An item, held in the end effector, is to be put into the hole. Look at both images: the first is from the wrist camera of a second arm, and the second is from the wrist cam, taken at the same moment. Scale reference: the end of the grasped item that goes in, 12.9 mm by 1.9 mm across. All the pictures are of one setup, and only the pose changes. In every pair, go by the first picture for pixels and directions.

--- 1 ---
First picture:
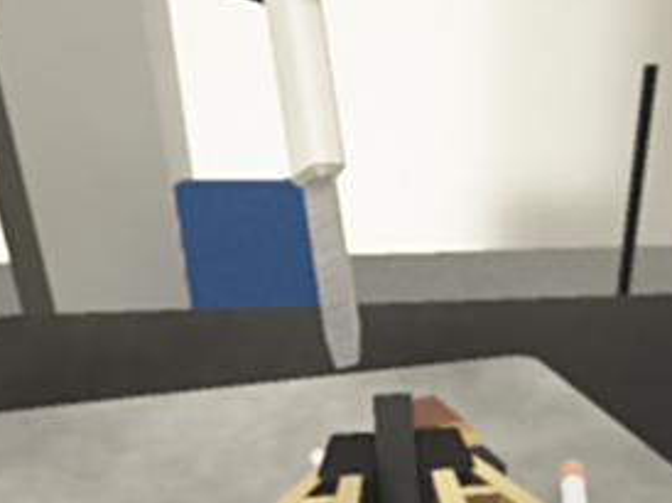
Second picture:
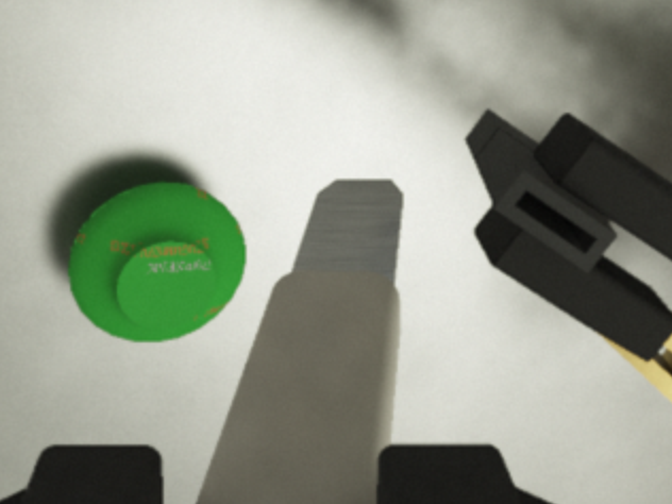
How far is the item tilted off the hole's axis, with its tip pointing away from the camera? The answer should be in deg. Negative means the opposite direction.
-3
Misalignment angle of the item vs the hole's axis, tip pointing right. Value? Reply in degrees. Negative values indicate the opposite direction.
5
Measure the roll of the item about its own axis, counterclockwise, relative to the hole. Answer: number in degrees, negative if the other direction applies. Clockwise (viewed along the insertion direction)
37
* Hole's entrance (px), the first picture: [392, 394]
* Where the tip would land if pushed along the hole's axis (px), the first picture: [349, 393]

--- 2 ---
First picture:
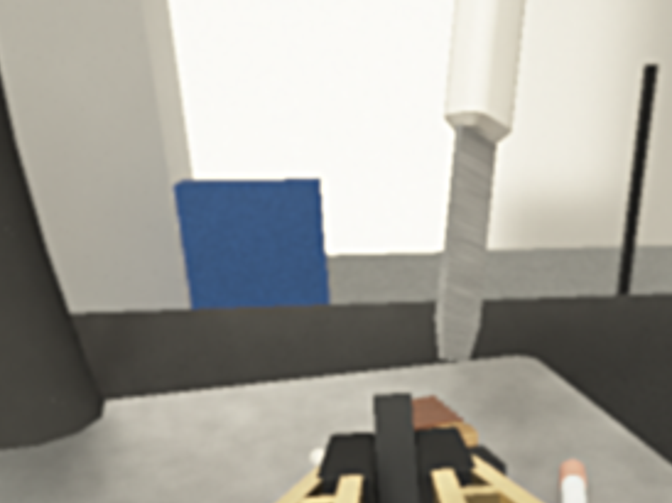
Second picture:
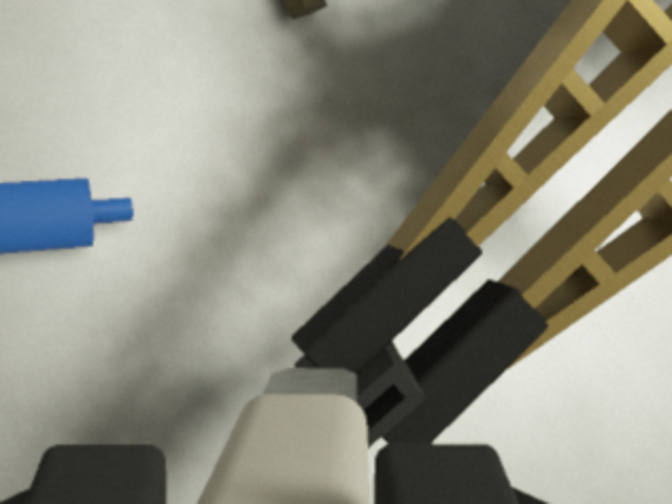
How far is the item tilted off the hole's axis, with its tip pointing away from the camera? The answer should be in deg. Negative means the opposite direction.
-1
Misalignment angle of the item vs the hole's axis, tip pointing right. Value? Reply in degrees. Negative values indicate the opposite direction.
-9
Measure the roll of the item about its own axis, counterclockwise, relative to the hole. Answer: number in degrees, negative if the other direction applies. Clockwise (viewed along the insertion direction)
-42
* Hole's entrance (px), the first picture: [392, 394]
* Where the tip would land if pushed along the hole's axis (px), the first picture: [455, 390]

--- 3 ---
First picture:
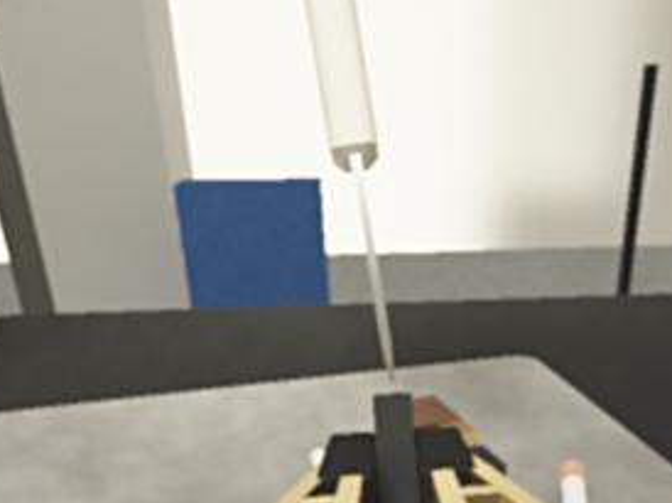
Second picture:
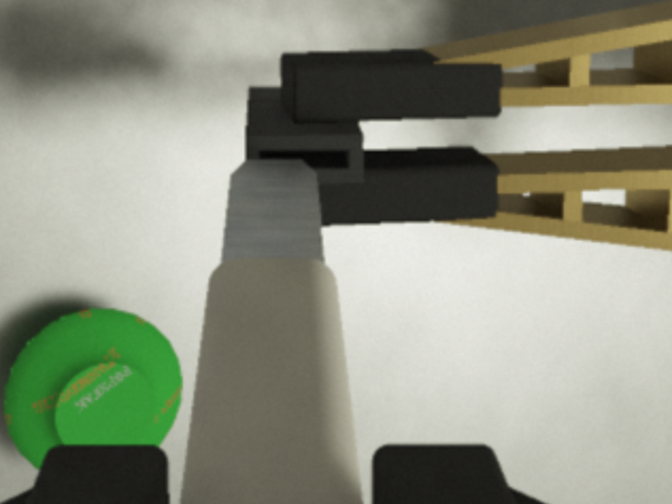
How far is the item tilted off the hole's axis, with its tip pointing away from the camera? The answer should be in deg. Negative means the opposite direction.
0
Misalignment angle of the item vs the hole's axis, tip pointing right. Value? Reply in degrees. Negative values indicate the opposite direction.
6
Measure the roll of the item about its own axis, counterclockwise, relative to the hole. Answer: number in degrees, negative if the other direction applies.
0
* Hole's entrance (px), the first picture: [392, 394]
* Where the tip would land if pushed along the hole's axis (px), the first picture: [393, 393]

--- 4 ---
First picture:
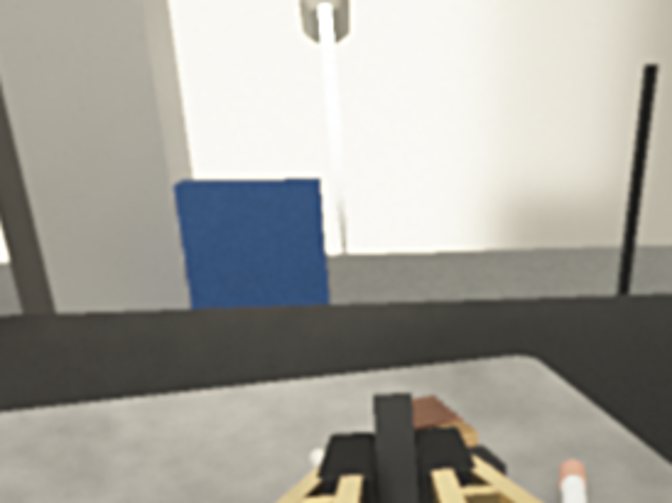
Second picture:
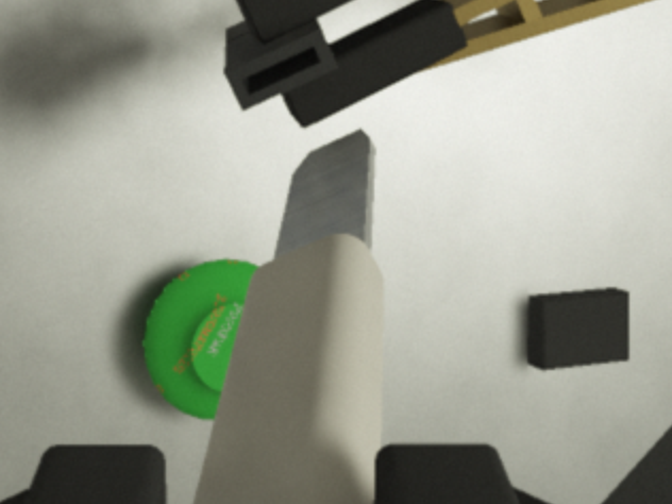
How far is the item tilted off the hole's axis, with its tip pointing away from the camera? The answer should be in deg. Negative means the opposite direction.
-9
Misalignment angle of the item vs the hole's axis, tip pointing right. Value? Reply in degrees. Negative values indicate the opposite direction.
1
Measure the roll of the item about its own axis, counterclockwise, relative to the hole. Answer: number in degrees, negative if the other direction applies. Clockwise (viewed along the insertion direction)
3
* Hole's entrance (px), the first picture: [392, 394]
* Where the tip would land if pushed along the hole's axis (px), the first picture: [354, 397]

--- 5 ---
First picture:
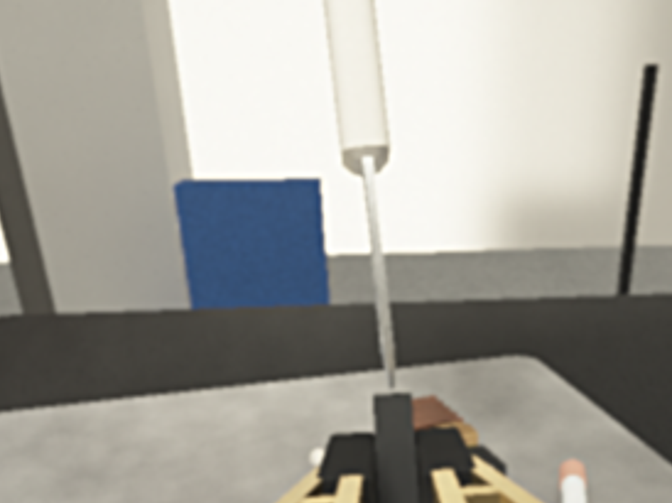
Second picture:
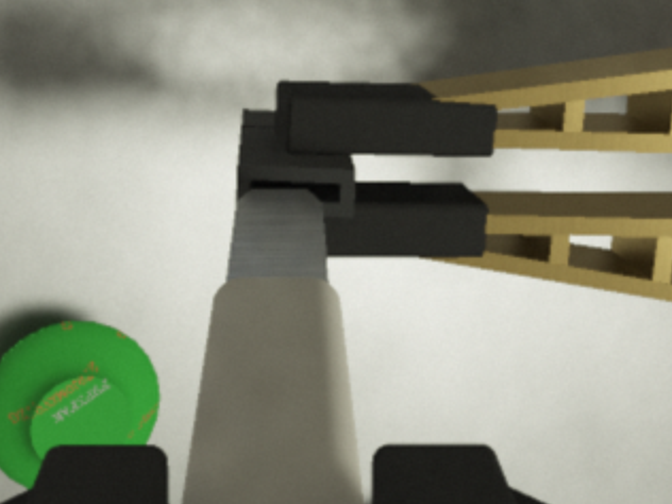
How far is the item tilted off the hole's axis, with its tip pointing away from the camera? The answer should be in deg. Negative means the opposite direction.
-1
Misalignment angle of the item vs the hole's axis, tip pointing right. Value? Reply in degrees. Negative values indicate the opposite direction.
3
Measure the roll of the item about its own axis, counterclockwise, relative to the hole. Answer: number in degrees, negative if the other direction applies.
3
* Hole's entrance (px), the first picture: [392, 394]
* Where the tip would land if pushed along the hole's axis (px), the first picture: [392, 394]

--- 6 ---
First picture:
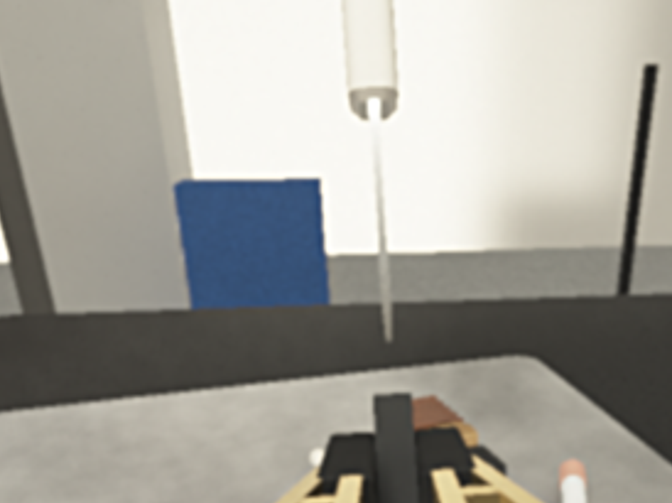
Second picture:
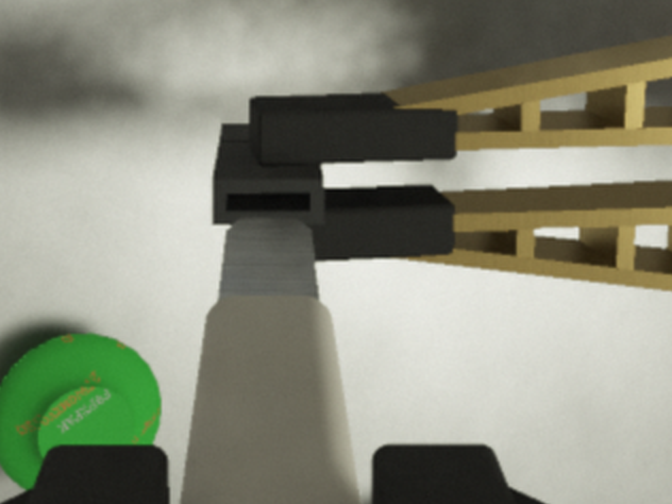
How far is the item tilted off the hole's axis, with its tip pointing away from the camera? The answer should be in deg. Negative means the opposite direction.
0
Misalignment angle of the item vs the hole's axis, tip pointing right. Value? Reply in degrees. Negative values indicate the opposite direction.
0
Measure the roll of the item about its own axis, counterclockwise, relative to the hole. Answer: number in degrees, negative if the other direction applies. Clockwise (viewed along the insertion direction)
0
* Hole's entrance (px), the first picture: [392, 394]
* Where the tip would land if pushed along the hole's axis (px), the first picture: [392, 394]
